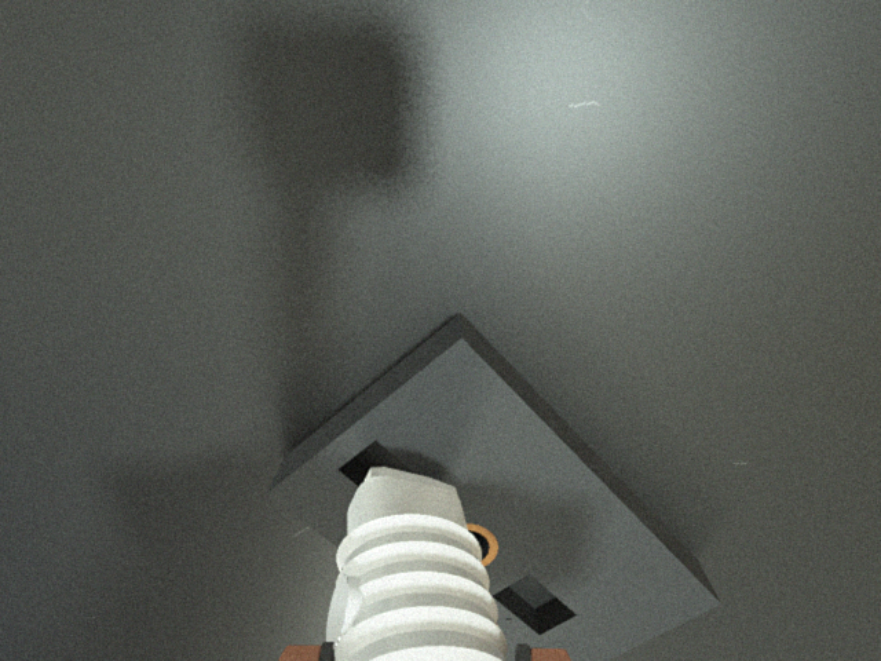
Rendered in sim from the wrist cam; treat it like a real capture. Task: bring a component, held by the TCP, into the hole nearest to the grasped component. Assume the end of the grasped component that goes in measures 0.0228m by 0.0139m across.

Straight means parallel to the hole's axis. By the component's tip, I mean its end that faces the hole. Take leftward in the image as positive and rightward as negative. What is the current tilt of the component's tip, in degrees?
11°
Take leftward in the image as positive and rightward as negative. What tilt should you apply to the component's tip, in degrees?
-11°
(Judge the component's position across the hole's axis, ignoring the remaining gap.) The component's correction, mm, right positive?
-3.6 mm
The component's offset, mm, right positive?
3.6 mm
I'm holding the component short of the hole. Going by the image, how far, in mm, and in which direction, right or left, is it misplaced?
3.6 mm, right
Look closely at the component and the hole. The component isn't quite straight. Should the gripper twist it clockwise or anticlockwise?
clockwise
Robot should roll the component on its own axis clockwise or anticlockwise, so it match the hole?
clockwise
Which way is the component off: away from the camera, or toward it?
toward
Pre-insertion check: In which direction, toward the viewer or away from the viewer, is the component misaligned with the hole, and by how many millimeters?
Toward the viewer, 1.4 mm
